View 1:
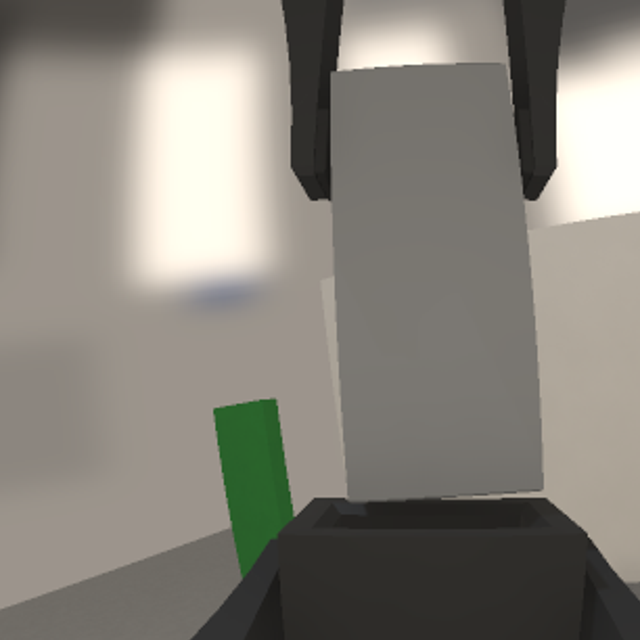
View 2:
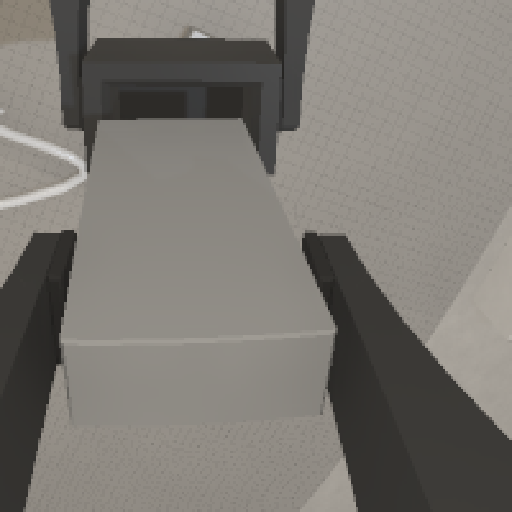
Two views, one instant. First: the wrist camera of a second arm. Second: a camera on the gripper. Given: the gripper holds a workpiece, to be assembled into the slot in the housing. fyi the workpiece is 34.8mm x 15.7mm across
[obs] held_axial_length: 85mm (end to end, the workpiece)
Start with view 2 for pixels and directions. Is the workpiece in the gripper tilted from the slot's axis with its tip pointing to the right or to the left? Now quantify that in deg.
3.5° left

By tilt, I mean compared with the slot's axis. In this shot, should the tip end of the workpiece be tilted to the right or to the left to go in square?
It should be tilted to the right.

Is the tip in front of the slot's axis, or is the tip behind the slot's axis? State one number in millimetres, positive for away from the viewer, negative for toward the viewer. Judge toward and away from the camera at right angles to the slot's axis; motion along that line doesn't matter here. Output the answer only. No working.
+6.3

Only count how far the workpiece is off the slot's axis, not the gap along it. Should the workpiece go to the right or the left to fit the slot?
It should go to the right.

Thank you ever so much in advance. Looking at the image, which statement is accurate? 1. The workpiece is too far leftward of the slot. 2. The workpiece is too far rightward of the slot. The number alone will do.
1
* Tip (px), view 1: (444, 490)
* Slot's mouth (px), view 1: (431, 514)
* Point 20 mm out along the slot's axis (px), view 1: (431, 403)
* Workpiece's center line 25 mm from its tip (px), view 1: (437, 358)
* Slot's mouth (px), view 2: (181, 120)
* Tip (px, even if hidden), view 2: (170, 148)
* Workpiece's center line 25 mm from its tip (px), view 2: (175, 192)
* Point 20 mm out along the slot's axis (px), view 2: (181, 150)
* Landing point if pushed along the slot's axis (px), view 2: (170, 143)
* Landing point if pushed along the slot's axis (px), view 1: (444, 507)
